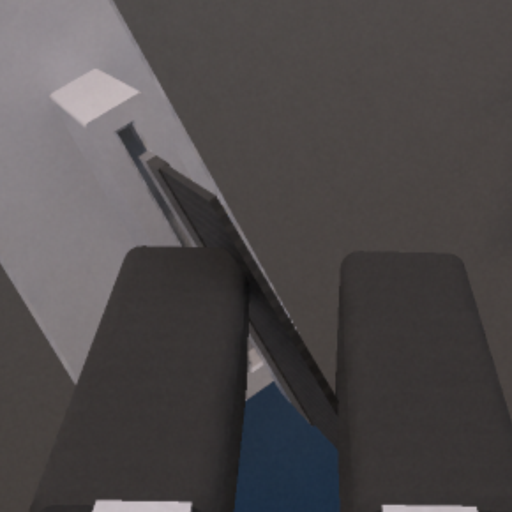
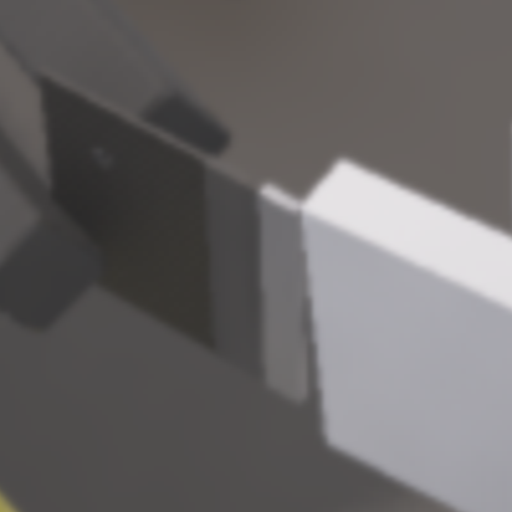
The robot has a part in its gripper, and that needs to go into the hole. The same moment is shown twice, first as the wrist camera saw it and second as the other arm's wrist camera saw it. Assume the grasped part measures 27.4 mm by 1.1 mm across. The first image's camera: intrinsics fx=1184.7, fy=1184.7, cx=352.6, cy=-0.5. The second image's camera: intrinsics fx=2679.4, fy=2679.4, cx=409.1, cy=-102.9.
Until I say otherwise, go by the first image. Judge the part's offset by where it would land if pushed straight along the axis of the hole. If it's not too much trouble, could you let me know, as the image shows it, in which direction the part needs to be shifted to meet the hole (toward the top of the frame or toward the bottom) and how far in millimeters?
Toward the top of the frame, 1.6 mm
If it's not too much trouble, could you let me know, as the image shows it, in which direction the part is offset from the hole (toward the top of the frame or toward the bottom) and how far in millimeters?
Toward the bottom of the frame, 1.6 mm
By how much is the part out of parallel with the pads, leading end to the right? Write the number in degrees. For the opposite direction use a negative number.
-17
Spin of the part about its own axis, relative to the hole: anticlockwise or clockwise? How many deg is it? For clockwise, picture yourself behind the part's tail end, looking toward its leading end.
1° anticlockwise
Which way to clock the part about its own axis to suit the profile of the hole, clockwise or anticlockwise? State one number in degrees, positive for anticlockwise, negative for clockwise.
-1
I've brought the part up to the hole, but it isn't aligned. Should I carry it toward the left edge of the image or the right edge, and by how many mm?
The left edge, 1.2 mm
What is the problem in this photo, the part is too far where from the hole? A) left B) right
B
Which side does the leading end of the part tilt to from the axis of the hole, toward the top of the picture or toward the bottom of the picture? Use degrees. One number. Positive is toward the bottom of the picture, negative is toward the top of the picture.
+3
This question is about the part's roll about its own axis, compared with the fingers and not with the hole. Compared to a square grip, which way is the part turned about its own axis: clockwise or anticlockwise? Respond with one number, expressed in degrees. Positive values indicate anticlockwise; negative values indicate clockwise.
+33
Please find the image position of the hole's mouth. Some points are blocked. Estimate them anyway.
[194, 249]
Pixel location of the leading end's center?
[216, 274]
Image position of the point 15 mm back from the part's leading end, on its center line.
[256, 310]
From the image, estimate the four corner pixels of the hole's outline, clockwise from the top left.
[117, 133], [132, 124], [266, 359], [252, 368]
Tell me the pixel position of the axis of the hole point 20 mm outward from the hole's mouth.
[254, 306]
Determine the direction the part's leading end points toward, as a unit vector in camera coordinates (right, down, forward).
[-0.33, 0.01, 0.94]
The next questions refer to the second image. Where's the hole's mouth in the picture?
[335, 307]
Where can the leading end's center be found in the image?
[301, 307]
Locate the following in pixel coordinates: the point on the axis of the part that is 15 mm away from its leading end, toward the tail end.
[170, 235]
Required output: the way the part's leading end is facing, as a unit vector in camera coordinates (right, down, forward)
[0.83, 0.39, -0.40]
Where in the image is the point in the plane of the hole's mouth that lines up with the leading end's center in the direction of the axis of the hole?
[334, 324]
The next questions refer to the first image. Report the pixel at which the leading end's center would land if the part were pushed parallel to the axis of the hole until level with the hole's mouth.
[206, 264]
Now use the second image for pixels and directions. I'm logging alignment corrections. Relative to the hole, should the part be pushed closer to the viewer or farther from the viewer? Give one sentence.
It should be pushed closer to the viewer.
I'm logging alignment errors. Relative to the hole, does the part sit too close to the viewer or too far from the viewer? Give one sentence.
It sits too far from the viewer.
